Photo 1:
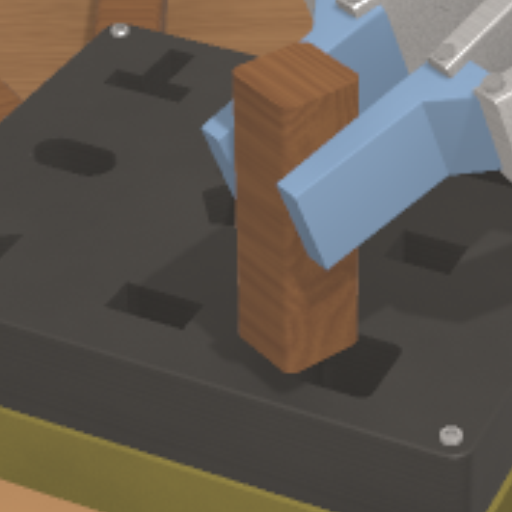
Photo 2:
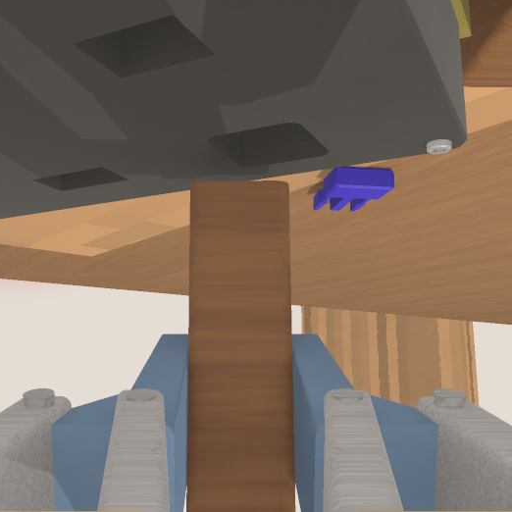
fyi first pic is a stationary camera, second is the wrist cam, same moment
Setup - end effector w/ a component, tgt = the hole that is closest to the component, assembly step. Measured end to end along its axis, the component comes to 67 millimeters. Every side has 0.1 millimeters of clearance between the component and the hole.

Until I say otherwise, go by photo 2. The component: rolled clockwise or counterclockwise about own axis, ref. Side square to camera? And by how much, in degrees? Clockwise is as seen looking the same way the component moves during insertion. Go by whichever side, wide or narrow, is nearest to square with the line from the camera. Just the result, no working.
clockwise, 0.1°

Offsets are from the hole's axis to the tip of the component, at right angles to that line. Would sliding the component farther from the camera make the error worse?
Yes

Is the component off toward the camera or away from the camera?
away from the camera

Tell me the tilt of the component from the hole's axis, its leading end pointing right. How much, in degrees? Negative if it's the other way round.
0.0

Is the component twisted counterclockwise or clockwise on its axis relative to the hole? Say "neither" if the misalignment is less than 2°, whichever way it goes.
clockwise

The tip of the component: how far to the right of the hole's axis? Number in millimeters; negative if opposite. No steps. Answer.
-6.2

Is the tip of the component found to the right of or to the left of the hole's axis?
left

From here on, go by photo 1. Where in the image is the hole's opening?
[345, 361]

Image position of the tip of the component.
[298, 335]

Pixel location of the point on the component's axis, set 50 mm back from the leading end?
[296, 144]

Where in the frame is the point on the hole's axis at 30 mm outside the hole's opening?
[345, 251]

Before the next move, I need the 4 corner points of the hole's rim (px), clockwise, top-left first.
[323, 323], [405, 347], [367, 400], [283, 375]

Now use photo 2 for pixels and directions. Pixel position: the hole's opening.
[268, 146]

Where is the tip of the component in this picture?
[239, 195]

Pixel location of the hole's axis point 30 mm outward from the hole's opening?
[270, 292]

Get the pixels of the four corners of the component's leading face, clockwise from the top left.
[189, 181], [290, 180], [283, 207], [195, 207]

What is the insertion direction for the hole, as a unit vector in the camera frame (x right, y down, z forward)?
[0.00, -0.98, 0.21]

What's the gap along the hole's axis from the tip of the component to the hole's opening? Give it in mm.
7.7 mm

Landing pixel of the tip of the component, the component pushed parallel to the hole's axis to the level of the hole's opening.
[239, 160]

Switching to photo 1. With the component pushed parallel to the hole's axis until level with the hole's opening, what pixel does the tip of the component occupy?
[298, 363]
